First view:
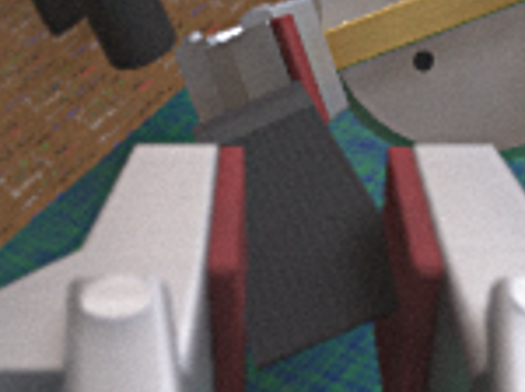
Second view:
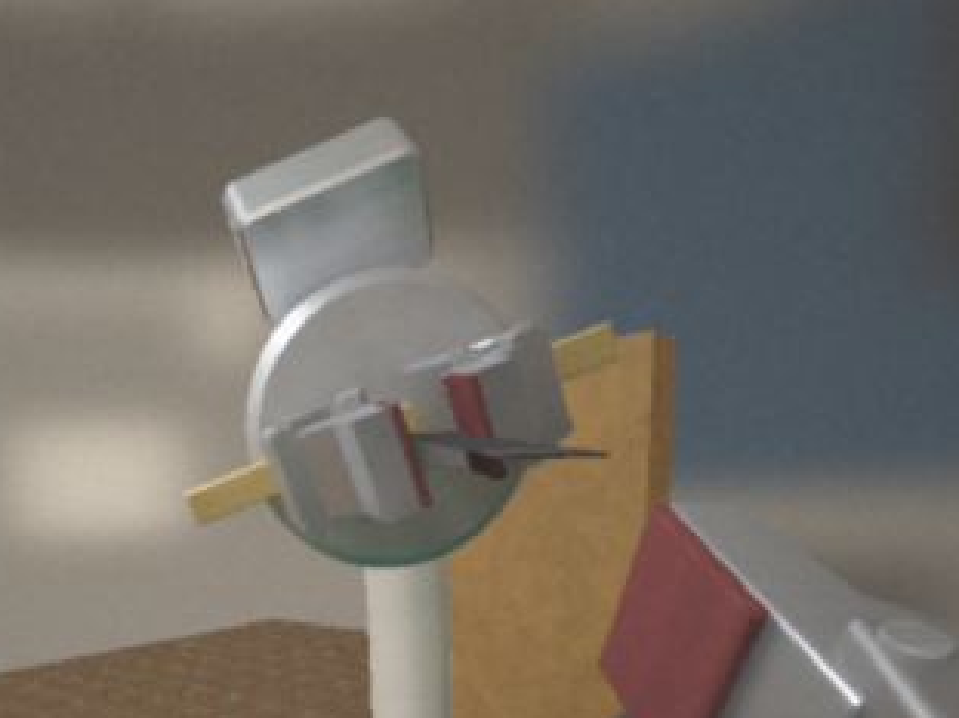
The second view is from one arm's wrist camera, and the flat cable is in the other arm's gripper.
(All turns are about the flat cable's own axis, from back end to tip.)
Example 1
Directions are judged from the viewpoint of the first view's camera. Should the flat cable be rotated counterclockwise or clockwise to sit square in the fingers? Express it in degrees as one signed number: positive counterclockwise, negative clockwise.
-21
